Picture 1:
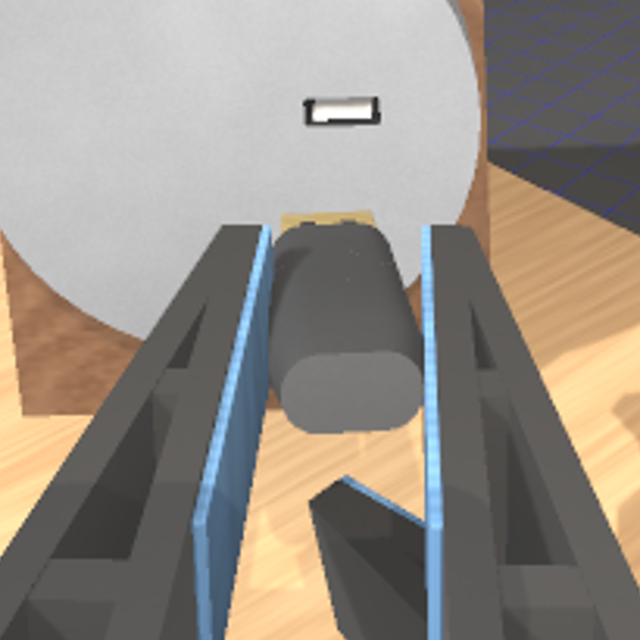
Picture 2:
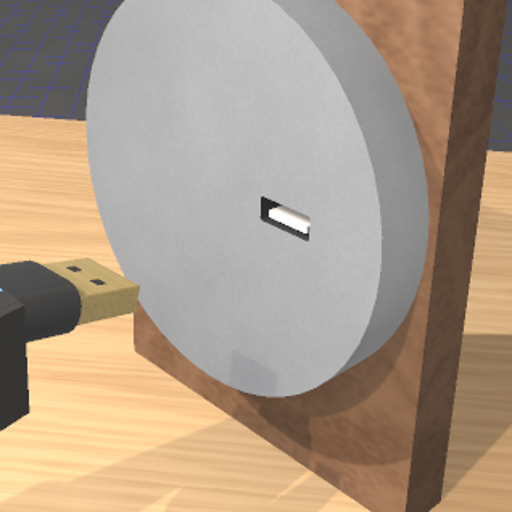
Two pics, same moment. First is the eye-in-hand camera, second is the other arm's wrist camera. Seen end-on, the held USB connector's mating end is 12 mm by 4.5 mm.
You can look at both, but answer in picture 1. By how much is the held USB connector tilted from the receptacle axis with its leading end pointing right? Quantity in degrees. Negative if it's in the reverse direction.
-4
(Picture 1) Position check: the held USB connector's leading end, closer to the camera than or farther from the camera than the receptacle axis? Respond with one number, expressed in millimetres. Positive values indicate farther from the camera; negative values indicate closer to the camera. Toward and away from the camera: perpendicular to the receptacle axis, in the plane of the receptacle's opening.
-0.2
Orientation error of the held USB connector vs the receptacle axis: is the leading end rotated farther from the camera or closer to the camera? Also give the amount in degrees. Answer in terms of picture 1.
15° farther
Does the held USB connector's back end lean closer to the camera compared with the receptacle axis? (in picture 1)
yes
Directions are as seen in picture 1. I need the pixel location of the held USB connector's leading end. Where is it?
[326, 229]
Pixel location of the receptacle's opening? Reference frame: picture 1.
[341, 111]
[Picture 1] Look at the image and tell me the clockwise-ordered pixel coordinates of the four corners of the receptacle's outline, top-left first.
[303, 99], [379, 96], [380, 124], [304, 127]
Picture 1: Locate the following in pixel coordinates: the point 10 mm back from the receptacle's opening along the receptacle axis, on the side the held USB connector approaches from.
[338, 138]
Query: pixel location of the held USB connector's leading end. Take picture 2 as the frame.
[111, 284]
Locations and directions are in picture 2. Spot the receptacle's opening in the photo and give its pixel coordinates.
[284, 218]
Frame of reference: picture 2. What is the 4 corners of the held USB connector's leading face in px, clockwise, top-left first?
[87, 256], [141, 285], [135, 313], [82, 283]
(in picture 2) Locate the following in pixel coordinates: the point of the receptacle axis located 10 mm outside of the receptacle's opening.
[244, 234]
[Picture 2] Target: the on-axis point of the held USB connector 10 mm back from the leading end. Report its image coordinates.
[60, 293]
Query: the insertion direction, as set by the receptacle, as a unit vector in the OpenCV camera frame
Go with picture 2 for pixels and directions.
[0.70, -0.24, 0.68]
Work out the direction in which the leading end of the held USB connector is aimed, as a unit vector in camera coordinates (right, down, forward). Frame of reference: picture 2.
[0.57, -0.04, 0.82]
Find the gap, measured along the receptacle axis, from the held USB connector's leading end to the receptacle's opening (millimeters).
37.9
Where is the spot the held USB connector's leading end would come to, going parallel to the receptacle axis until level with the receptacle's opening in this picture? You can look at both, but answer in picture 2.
[284, 217]
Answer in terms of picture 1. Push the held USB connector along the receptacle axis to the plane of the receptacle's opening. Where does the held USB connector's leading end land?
[341, 110]
